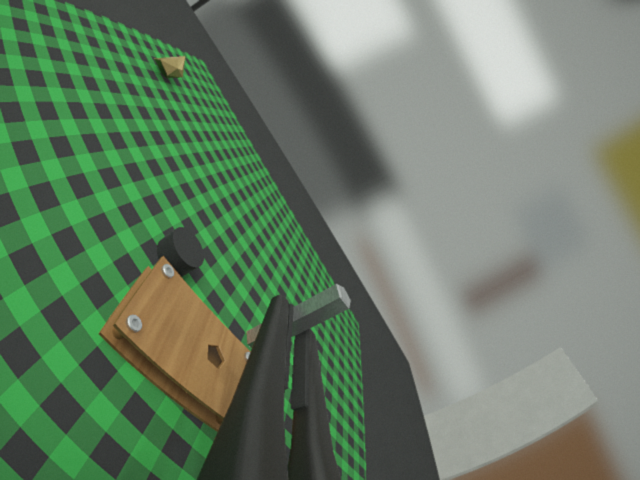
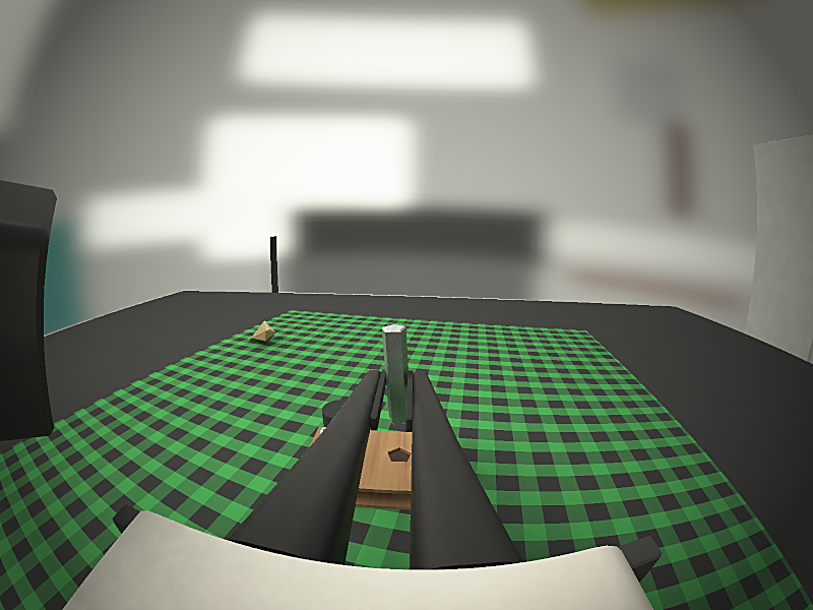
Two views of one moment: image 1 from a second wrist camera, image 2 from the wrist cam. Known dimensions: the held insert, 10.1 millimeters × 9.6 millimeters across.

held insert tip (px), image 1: [252, 341]
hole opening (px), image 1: [216, 355]
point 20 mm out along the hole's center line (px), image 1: [250, 342]
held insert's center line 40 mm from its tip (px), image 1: [335, 299]
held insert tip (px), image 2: [400, 419]
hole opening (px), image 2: [399, 454]
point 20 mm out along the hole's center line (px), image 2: [399, 421]
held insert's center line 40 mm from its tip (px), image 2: [394, 336]
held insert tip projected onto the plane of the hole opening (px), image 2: [399, 454]
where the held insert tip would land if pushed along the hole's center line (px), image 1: [216, 356]
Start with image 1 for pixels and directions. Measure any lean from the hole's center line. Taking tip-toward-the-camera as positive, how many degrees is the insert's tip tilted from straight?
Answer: -2 degrees
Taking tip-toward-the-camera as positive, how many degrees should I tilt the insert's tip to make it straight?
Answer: 2 degrees
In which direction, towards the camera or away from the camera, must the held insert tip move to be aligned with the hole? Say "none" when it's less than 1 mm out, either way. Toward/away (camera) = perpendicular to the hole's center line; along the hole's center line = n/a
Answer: none
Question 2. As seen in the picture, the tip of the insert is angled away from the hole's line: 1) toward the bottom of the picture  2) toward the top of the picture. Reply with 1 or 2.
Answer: 1
